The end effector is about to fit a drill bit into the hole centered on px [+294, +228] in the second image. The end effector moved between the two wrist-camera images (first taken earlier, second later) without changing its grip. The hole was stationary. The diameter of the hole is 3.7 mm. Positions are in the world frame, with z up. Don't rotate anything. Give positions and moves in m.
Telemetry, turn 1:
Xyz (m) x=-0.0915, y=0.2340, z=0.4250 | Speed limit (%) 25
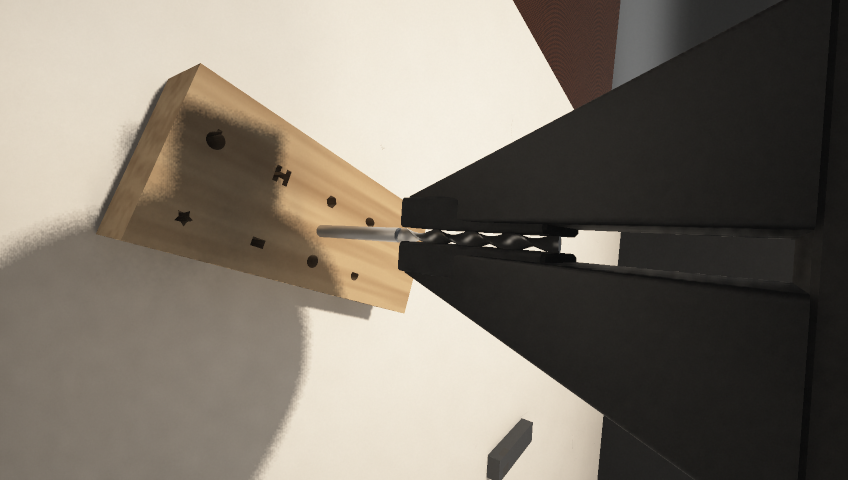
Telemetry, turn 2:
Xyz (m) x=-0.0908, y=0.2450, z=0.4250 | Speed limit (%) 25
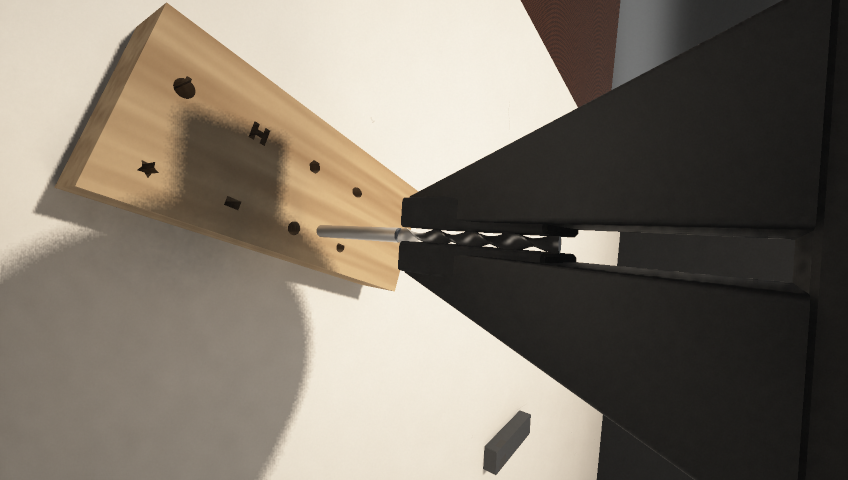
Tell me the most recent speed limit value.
25%

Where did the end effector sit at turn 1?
x=-0.0915, y=0.2340, z=0.4250

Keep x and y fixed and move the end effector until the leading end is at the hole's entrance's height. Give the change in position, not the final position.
x=0.0000, y=0.0000, z=-0.0083

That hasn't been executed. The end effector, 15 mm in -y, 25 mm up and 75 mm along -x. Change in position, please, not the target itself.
x=-0.0750, y=-0.0150, z=0.0250
